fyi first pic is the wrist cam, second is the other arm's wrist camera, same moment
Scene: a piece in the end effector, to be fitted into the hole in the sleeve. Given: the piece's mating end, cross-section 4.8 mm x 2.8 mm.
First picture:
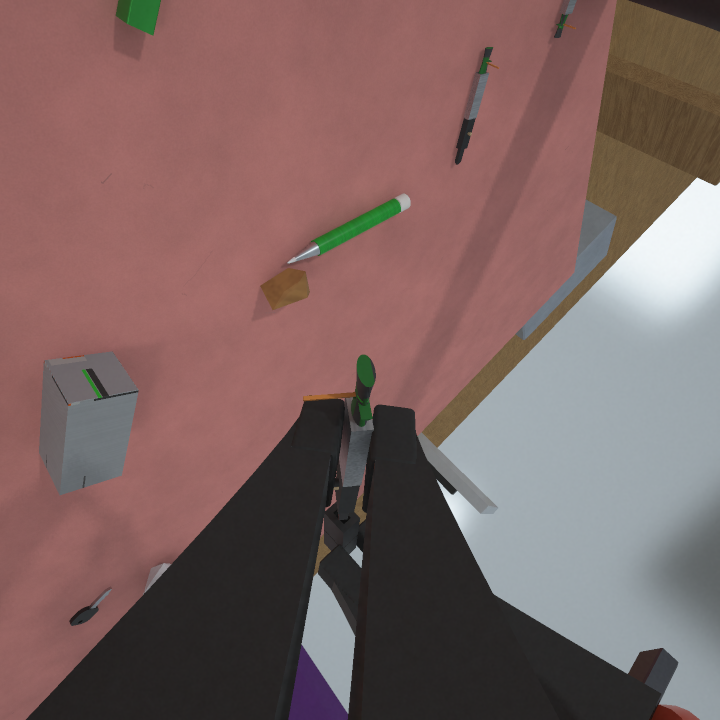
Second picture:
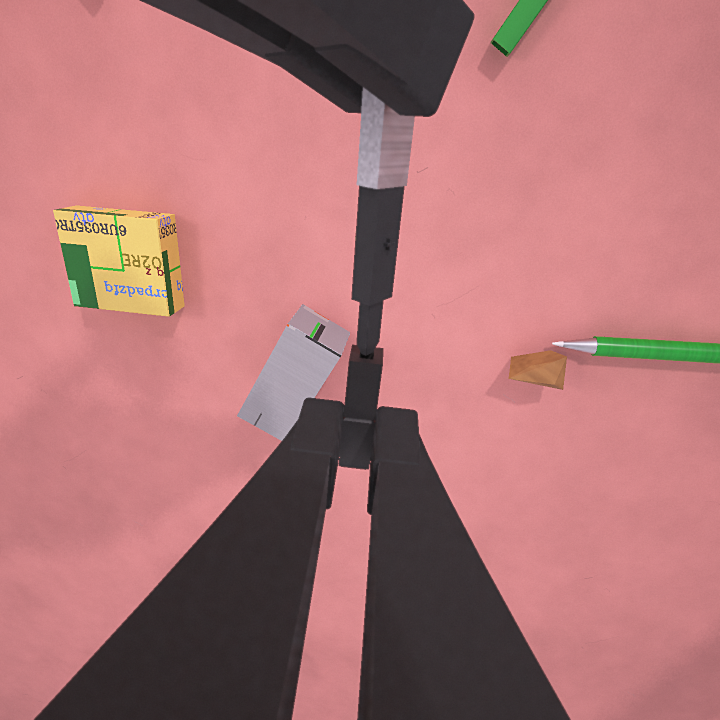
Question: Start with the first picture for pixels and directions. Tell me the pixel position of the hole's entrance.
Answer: (341, 515)
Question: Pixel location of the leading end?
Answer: (341, 514)
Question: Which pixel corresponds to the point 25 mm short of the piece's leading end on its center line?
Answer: (347, 483)
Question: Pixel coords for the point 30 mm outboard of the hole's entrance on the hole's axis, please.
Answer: (345, 469)
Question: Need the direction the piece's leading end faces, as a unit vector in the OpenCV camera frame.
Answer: [-0.08, 0.59, 0.80]
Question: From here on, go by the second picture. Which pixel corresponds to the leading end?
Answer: (366, 353)
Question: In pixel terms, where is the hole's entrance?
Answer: (366, 354)
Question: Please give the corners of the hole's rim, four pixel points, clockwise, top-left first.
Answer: (360, 348), (374, 350), (373, 359), (359, 358)
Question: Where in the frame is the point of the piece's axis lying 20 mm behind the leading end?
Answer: (375, 261)
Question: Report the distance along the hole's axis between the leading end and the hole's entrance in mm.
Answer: 0 mm
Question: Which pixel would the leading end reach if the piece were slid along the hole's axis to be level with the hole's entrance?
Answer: (366, 354)
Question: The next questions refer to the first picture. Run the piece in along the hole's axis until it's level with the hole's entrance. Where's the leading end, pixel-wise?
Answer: (341, 515)
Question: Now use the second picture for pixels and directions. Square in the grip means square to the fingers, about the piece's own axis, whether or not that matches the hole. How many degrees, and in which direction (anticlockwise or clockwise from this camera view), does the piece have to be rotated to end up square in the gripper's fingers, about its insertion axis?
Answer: 15°, clockwise
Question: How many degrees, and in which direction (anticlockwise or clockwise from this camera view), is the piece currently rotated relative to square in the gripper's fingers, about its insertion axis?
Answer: 15°, anticlockwise
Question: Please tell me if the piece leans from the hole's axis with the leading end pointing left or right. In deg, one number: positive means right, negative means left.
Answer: 1
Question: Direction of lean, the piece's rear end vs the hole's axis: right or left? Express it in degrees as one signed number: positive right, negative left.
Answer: -1
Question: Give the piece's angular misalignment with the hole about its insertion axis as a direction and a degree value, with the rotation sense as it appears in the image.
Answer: clockwise 35 deg
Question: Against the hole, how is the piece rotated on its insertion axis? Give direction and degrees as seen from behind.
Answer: Clockwise 35°
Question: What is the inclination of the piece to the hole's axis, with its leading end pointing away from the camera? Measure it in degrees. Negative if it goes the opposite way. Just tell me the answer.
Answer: 4
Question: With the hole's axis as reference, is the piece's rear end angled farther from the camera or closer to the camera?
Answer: closer
